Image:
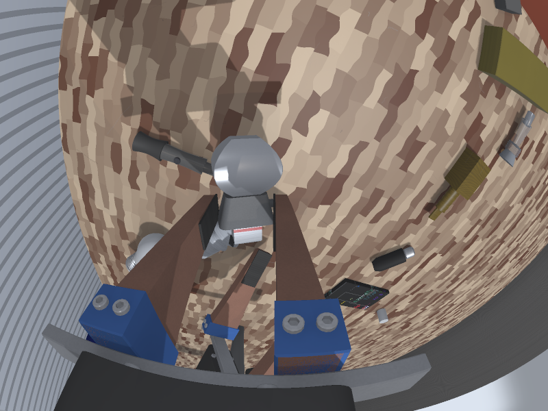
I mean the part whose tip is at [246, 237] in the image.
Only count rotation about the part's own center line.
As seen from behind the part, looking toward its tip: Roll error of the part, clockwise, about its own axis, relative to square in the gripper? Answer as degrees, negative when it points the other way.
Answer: -17
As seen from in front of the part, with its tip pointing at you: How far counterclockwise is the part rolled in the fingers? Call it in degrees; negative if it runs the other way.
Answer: -17
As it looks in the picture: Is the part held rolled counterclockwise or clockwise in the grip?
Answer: counterclockwise
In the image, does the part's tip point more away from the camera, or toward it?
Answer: away
